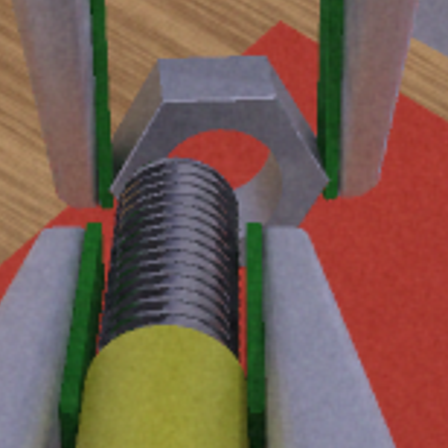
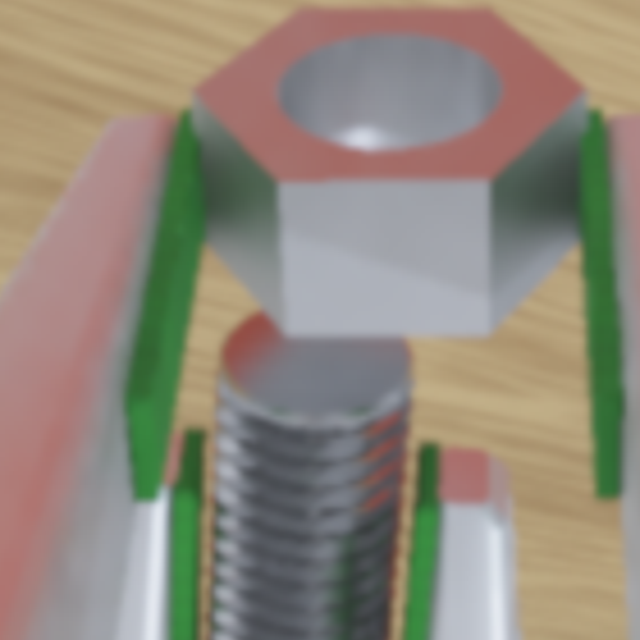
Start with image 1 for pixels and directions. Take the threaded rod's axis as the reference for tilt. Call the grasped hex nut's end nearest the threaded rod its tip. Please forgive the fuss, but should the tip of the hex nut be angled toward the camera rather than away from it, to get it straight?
No
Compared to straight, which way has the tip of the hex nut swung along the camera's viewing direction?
Toward the camera
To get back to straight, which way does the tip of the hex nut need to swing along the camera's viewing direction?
Away from the camera
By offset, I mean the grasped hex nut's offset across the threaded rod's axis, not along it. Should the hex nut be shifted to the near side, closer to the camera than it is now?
Yes
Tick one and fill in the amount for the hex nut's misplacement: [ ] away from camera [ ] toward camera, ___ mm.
Away from camera, 2.1 mm
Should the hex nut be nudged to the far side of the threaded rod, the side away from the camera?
No
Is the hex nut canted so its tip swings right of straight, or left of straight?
Right
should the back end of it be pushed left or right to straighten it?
right
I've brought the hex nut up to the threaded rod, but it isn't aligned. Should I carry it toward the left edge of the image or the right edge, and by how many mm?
The left edge, 5.4 mm
